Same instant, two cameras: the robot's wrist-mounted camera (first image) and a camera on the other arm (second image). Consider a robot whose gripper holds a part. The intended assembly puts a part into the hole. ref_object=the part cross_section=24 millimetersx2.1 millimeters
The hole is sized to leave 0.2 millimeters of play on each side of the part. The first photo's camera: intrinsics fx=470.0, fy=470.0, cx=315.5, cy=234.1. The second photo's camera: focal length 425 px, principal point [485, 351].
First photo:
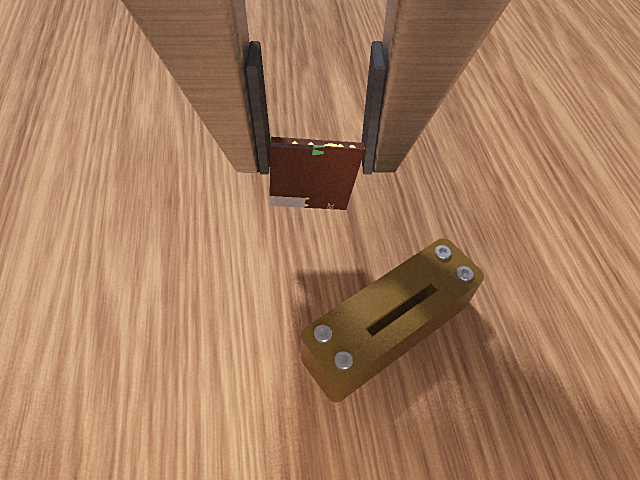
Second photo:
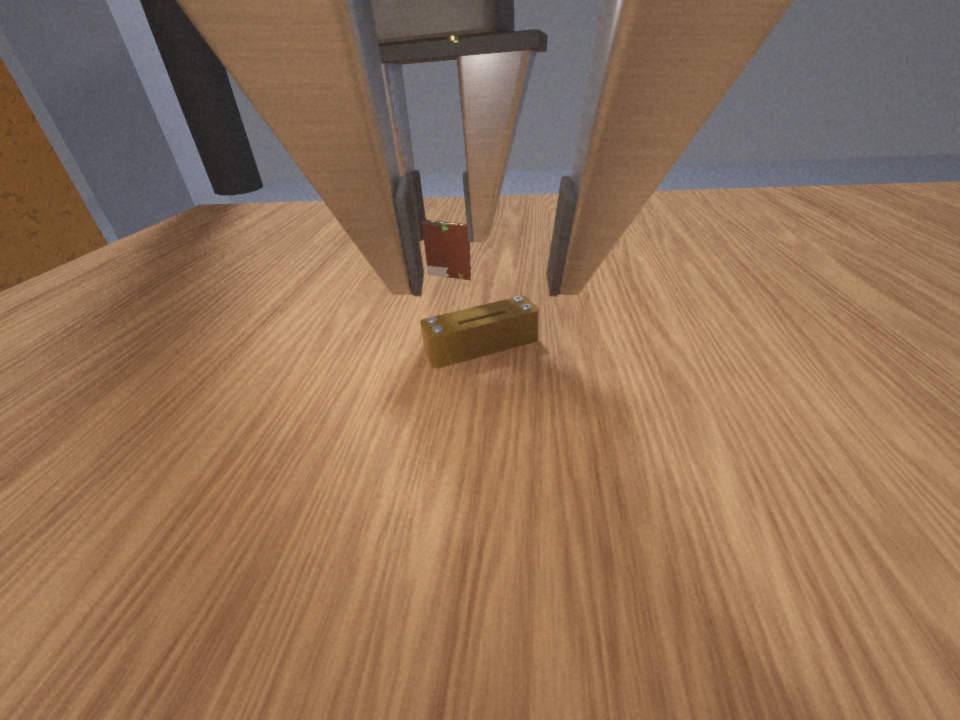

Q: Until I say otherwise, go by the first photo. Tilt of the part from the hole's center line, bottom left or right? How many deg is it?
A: left, 6 degrees
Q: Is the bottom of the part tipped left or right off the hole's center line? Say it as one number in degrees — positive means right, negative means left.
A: -6
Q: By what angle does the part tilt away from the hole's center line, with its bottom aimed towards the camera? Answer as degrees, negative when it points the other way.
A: -8
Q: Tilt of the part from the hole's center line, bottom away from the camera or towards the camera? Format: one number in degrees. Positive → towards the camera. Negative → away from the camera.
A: -8
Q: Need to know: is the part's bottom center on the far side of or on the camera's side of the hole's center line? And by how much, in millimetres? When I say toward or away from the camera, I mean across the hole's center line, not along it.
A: far side, 28 mm
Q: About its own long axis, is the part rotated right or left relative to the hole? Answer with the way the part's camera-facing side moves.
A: left
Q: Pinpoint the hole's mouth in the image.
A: [403, 308]
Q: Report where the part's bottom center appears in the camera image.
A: [308, 205]
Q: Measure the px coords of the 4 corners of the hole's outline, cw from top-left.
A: [366, 328], [431, 282], [437, 289], [372, 335]
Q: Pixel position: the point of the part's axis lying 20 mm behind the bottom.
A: [313, 169]
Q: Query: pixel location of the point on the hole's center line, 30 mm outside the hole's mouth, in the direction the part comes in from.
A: [425, 250]
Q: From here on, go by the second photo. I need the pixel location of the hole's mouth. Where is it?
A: [482, 316]
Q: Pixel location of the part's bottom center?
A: [449, 276]
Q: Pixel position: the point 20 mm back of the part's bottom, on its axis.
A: [446, 244]
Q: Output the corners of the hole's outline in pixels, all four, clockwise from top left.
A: [457, 321], [505, 309], [507, 312], [459, 324]
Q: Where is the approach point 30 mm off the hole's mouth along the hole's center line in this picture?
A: [478, 256]
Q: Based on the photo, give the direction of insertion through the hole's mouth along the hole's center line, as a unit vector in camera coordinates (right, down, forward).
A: [0.05, 0.82, 0.56]
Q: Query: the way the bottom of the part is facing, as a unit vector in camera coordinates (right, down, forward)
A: [0.01, 0.72, 0.69]
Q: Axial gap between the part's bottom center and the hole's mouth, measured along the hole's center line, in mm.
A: 4 mm
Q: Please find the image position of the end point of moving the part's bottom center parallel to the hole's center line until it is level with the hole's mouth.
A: [450, 283]
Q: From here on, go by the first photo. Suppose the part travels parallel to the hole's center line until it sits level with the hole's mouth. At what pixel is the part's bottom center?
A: [308, 212]
